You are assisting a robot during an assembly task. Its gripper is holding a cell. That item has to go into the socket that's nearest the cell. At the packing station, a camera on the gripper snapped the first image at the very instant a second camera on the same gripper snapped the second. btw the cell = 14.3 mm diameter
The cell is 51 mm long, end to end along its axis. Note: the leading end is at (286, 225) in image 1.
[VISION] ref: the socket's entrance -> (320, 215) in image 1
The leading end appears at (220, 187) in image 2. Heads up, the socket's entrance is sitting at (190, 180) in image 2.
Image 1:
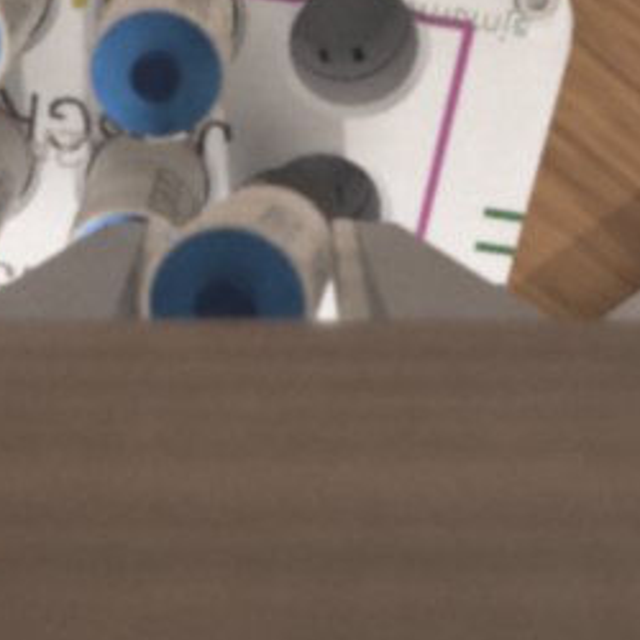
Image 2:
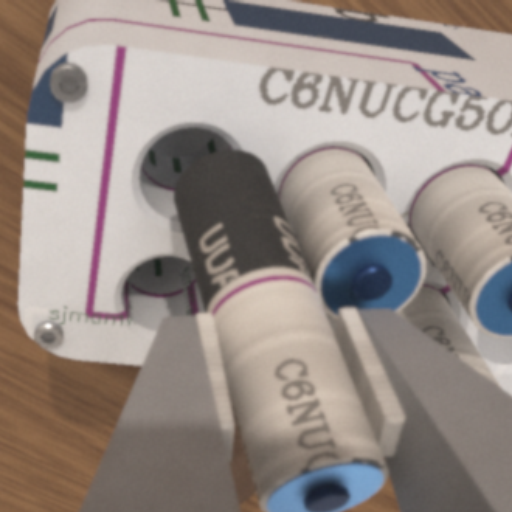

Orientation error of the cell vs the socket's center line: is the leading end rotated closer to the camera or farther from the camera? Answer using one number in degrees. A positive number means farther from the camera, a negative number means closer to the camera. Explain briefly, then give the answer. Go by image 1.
Leading end at (286, 225)
50 mm back along its center line: (226, 306)
If it were straight, that would be at (303, 461)
The difference has a component of 148.3 px closer to the camera
At about 10.62 px/mm, that's 148.3 / 10.62 = 14.0 mm
Its tail end leans asin(14.0 / 50) = 16° that way, so its leading end points farther from the camera
Final answer: +16
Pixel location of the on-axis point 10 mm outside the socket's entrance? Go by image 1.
(325, 248)
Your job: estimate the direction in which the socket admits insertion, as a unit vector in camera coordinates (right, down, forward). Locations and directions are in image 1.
[0.00, -0.38, 0.92]
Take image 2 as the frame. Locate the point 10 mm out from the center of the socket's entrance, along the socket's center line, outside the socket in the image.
(196, 211)
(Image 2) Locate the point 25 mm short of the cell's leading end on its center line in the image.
(265, 318)
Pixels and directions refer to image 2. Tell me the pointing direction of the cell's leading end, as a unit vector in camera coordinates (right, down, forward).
[-0.16, -0.81, 0.57]
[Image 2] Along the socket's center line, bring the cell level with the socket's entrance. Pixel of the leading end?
(218, 179)
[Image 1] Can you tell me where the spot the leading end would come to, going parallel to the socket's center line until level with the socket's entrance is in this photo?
(286, 215)
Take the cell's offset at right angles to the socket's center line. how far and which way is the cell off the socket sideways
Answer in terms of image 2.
4.1 mm right
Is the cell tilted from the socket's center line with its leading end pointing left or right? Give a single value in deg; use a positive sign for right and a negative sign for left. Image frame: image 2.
-3
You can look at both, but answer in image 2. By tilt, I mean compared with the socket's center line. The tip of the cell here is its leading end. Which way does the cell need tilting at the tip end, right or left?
Right
